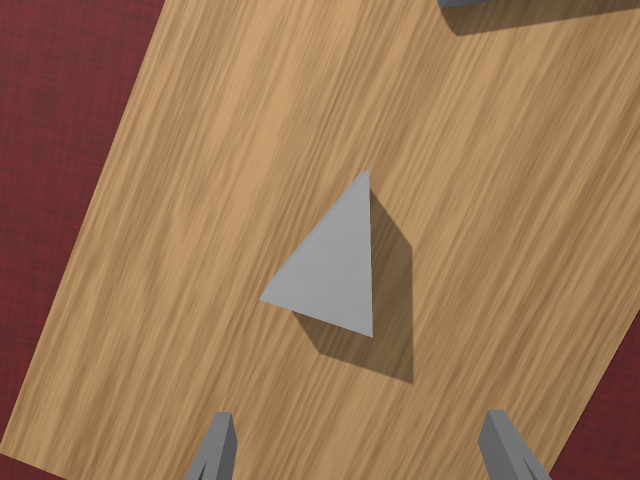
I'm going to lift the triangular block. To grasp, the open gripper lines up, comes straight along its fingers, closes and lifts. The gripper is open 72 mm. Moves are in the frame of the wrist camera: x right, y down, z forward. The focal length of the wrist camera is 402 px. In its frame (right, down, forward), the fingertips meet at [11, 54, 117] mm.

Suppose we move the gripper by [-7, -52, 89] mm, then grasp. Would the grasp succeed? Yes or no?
Yes
